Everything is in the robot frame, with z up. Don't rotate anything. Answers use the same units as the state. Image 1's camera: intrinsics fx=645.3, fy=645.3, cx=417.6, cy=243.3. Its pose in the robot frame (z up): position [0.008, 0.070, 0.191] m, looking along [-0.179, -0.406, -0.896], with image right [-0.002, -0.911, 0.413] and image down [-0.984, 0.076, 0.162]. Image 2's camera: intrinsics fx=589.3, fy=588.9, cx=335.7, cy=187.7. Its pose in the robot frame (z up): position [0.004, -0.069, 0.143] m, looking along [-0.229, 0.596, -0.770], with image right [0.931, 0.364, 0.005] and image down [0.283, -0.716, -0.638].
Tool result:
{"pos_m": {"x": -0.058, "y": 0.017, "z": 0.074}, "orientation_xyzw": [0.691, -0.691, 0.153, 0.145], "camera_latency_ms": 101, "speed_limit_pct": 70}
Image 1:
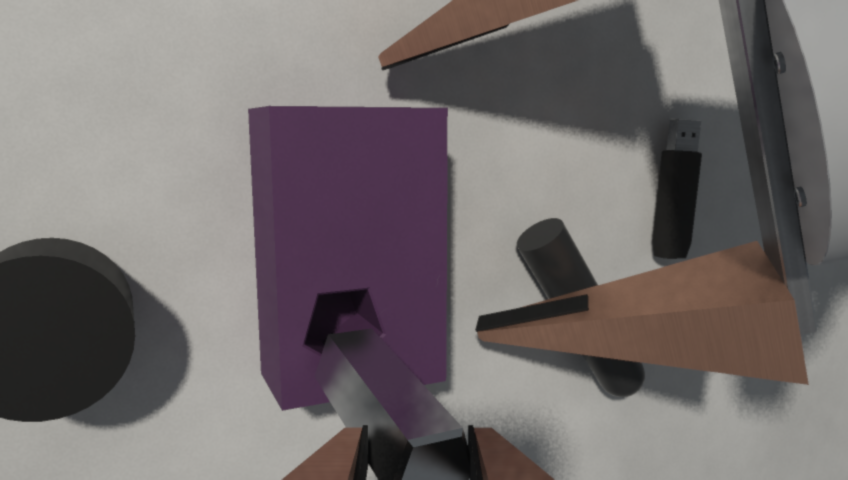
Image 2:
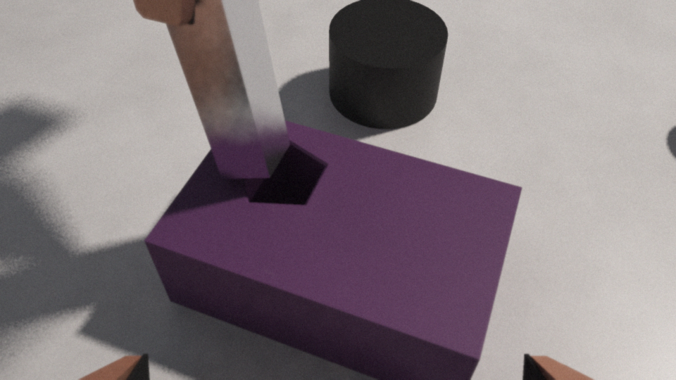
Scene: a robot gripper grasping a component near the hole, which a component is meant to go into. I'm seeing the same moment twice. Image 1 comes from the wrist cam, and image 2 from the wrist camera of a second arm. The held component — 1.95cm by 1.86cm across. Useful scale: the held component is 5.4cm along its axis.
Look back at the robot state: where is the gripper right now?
{"x": -0.058, "y": 0.017, "z": 0.074}

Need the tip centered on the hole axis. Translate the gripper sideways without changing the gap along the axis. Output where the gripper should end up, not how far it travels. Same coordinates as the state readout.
{"x": -0.050, "y": 0.017, "z": 0.074}

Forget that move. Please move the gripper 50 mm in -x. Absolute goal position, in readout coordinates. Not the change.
{"x": -0.108, "y": 0.017, "z": 0.074}

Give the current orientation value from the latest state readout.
[0.691, -0.691, 0.153, 0.145]
